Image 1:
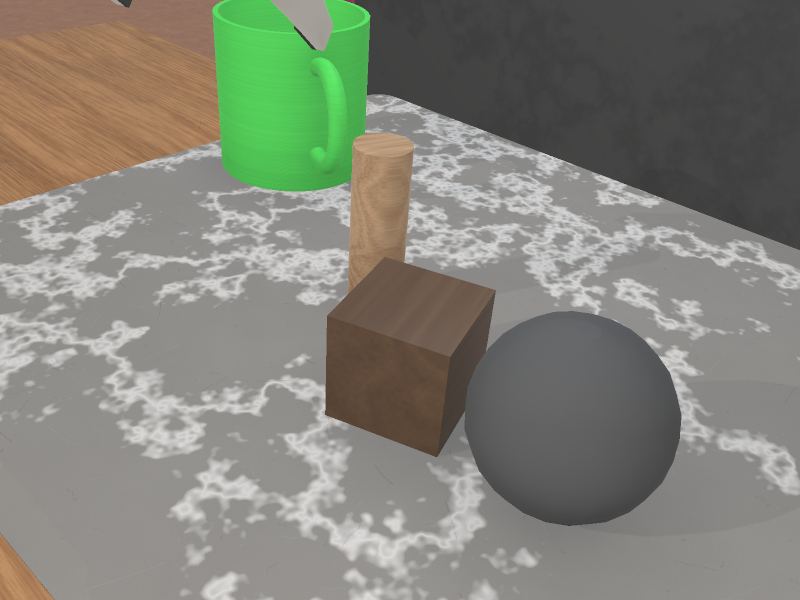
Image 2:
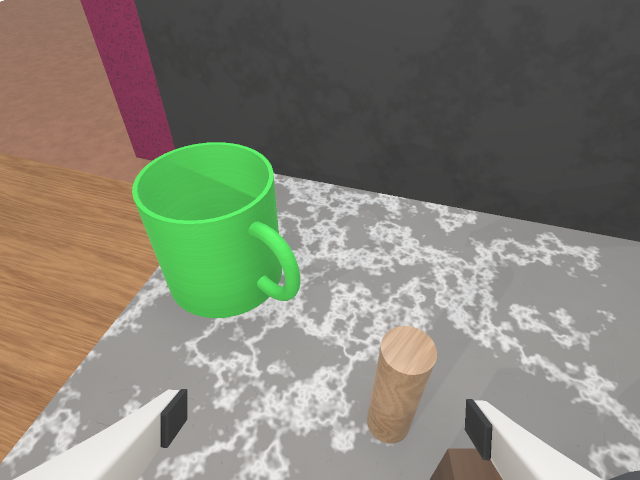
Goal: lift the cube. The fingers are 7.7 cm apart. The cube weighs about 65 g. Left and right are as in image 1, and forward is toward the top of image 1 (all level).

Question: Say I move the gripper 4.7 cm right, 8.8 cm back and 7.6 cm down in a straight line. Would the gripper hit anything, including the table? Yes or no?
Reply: No
